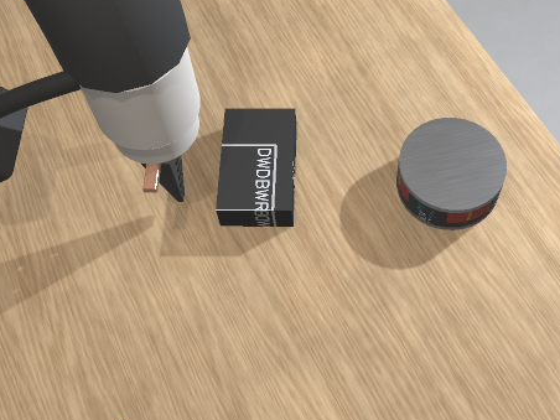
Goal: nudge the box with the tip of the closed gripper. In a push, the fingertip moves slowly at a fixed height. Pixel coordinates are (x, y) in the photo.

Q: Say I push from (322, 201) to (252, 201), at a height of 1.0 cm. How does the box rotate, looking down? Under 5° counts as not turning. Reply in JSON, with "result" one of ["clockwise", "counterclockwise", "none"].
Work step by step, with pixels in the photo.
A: In the photo, it goes mostly left.
The center of mass is at (258, 166).
The push's line passes below the center of mass.
Pushing left, below the center of mass, turns it clockwise.
Answer: {"result": "clockwise"}
